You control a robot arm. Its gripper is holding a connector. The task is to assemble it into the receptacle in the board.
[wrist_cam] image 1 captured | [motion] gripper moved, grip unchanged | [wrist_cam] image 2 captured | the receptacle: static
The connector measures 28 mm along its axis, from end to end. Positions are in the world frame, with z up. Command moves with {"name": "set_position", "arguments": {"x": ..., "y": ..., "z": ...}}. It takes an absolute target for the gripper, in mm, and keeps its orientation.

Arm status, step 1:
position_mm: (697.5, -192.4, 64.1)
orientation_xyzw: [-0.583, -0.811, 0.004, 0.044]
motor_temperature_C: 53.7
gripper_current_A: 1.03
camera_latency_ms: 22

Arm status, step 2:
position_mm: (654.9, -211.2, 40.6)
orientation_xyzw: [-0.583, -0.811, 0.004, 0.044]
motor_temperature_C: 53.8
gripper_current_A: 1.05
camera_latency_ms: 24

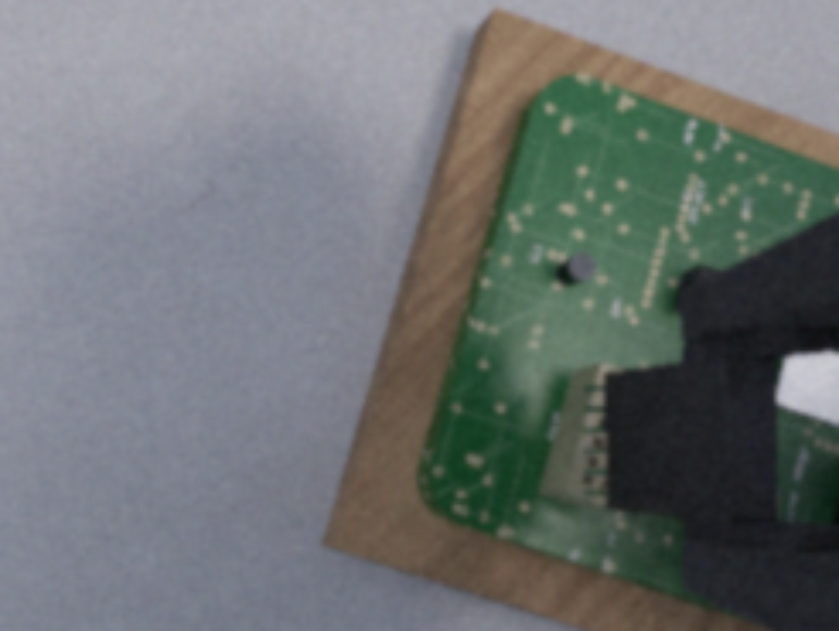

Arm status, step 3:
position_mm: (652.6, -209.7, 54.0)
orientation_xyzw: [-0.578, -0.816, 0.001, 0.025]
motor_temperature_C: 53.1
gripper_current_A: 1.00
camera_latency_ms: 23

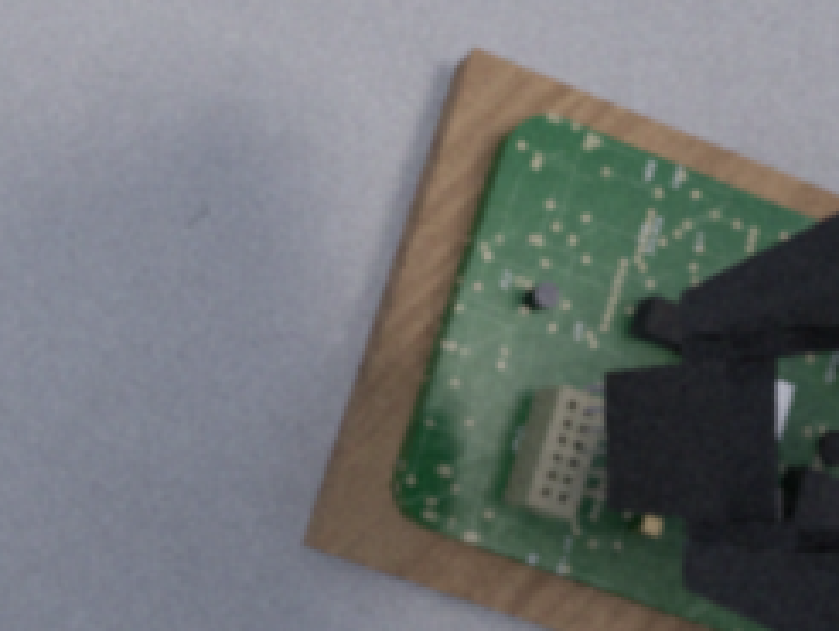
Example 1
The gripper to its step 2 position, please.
{"name": "set_position", "arguments": {"x": 654.9, "y": -211.2, "z": 40.6}}
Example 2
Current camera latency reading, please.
23 ms
